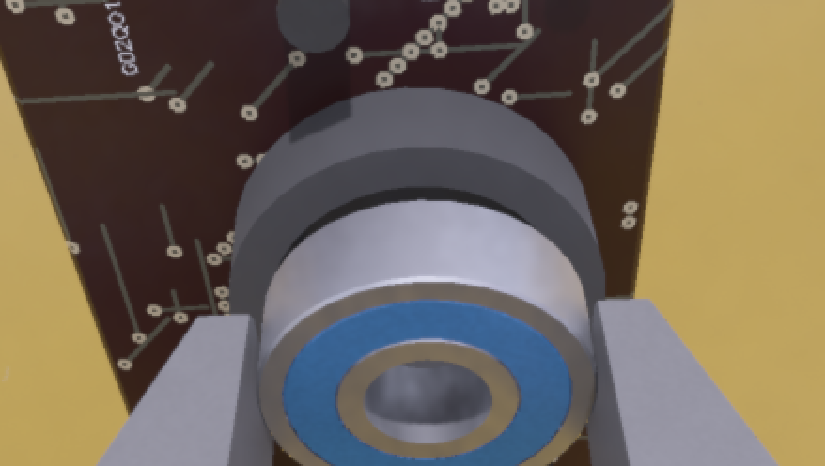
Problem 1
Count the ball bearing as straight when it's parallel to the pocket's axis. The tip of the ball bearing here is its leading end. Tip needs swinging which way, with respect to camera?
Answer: Away from the camera.
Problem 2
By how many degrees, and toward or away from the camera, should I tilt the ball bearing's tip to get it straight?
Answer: 3.8 degrees, away from the camera.
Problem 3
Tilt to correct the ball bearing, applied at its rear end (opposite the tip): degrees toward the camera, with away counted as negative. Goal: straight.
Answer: 3.8°
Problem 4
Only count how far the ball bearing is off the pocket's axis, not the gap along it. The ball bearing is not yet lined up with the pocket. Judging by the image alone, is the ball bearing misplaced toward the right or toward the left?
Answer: Toward the right
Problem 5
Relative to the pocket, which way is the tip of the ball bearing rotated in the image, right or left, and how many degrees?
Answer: Right, 2.2 degrees
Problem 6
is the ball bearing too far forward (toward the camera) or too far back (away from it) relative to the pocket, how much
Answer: too far forward, 6.9 mm
